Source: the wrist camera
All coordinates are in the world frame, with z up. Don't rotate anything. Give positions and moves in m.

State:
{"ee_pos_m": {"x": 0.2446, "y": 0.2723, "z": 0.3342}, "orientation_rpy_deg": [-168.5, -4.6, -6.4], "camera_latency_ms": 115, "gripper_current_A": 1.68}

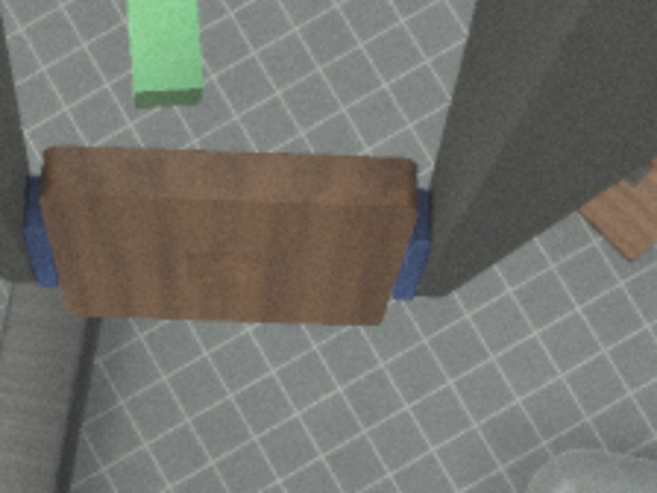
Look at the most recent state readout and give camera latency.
115 ms

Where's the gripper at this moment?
{"x": 0.2446, "y": 0.2723, "z": 0.3342}

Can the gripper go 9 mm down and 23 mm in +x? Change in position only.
{"x": 0.0230, "y": 0.0000, "z": -0.0090}
